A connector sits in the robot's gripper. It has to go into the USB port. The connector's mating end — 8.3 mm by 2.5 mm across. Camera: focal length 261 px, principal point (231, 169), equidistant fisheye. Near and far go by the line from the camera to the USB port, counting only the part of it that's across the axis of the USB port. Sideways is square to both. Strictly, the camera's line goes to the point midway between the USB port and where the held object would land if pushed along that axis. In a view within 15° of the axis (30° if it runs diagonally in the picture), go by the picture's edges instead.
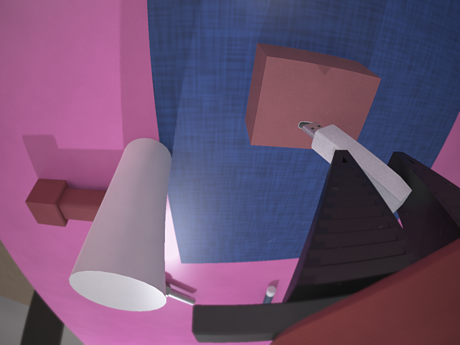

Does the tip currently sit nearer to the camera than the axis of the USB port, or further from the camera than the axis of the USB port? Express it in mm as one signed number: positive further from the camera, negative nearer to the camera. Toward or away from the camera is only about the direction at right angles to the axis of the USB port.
-9
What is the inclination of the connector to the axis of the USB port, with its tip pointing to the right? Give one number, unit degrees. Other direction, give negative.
-20
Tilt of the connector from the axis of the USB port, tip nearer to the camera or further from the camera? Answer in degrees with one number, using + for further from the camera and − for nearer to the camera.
-19
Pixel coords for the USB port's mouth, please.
(308, 125)
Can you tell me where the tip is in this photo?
(309, 125)
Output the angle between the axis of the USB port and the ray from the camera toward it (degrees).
37 degrees
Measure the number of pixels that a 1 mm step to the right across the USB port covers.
2.2
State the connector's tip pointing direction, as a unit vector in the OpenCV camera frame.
[-0.51, -0.60, 0.61]
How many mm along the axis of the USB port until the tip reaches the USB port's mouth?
12 mm
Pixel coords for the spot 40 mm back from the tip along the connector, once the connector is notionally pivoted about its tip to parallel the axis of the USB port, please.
(350, 202)
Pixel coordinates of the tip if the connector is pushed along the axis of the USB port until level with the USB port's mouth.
(300, 110)
